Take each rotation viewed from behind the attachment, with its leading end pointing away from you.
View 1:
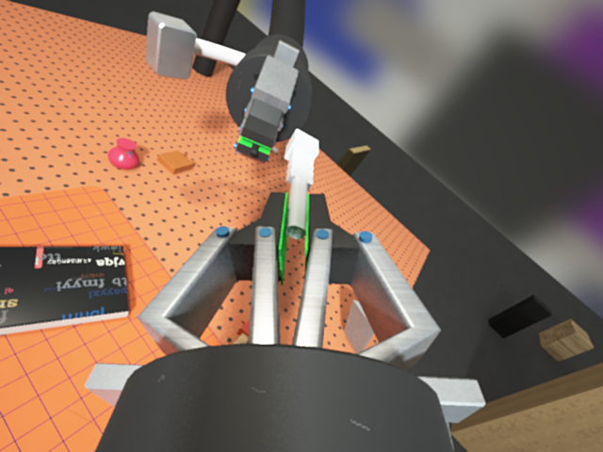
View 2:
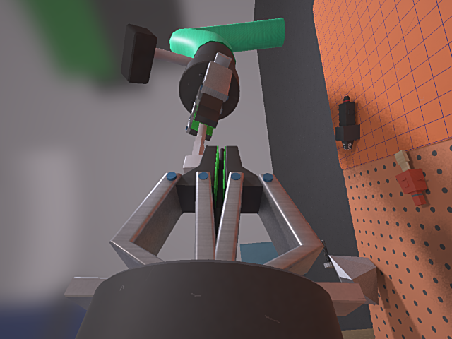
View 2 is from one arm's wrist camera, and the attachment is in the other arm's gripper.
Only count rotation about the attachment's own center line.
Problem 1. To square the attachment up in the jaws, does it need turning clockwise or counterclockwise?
Counterclockwise

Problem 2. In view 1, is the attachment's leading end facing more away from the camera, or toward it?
Away

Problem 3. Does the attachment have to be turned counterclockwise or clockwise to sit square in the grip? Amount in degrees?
Counterclockwise, 29°
